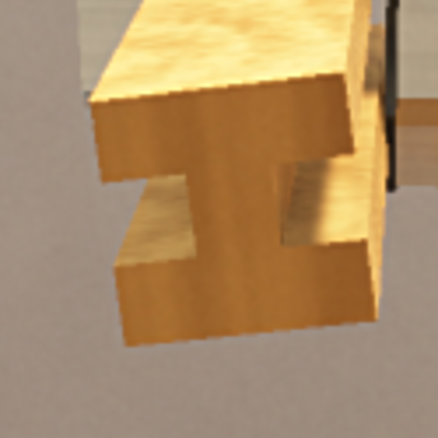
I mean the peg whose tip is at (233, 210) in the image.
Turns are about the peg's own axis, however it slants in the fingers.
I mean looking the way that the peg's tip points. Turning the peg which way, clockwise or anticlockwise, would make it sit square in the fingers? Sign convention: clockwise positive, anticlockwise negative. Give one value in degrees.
-8

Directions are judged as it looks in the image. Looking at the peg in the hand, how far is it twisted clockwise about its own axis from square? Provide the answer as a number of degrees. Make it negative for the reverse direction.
-8
